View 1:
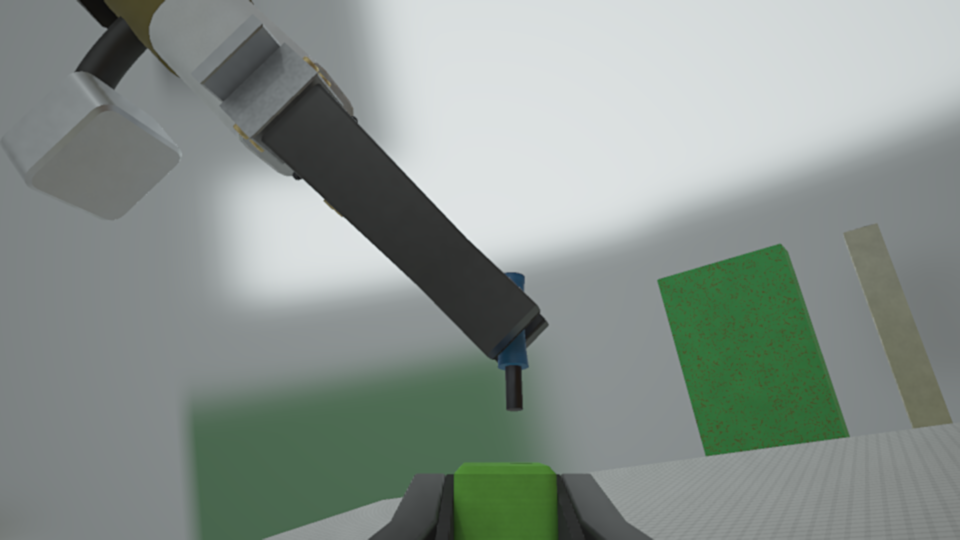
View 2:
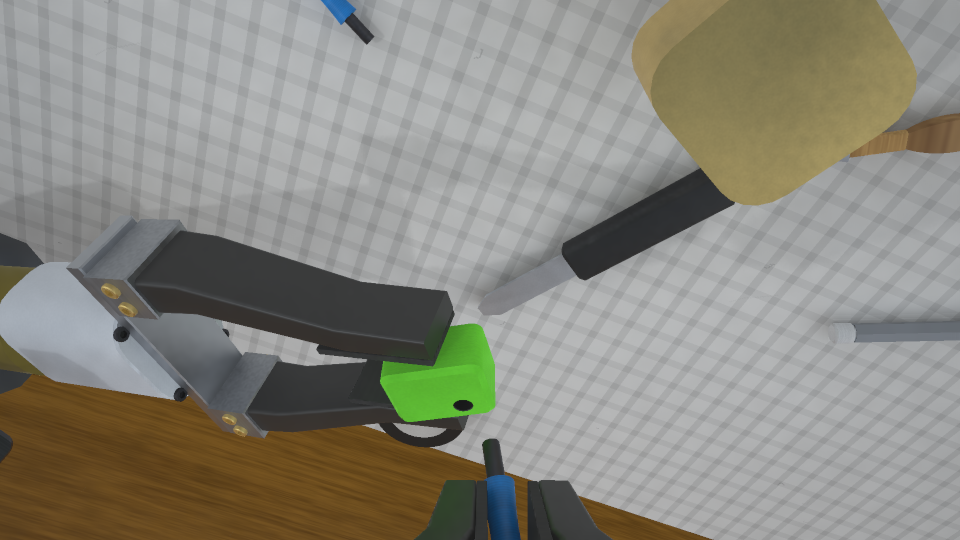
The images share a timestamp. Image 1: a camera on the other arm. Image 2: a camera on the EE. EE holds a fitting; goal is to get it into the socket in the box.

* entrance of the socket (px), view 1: (521, 463)
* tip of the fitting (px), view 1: (514, 409)
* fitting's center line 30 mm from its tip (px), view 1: (511, 305)
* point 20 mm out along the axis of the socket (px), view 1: (519, 382)
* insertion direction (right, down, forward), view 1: [0.00, 0.96, -0.28]
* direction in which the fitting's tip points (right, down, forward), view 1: [0.01, 0.91, -0.41]
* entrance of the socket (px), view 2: (463, 405)
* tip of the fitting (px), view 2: (490, 443)
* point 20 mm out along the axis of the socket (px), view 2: (461, 471)
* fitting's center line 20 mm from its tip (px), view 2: (502, 516)
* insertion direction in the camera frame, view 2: [0.01, -0.69, 0.73]
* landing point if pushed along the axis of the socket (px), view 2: (490, 400)
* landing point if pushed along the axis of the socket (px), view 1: (515, 462)
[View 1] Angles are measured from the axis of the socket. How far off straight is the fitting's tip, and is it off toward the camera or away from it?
8°, toward the camera
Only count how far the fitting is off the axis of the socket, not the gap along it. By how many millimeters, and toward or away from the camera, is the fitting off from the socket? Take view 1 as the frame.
8.0 mm away from the camera.
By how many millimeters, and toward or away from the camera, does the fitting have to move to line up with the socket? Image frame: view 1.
8.0 mm toward the camera.
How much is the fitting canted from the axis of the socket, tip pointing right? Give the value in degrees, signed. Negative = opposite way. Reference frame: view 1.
1
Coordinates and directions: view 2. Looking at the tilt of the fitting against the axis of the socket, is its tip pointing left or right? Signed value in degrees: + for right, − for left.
-7
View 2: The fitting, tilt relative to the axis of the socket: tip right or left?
left
